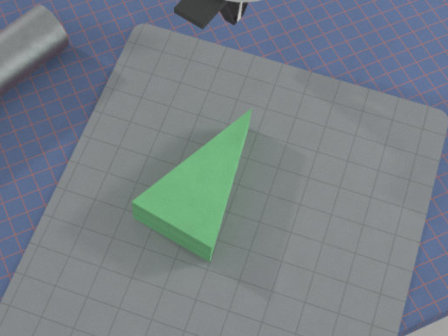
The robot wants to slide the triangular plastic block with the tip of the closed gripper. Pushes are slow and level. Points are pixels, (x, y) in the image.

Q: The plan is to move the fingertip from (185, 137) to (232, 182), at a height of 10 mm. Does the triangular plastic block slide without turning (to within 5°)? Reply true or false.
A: false
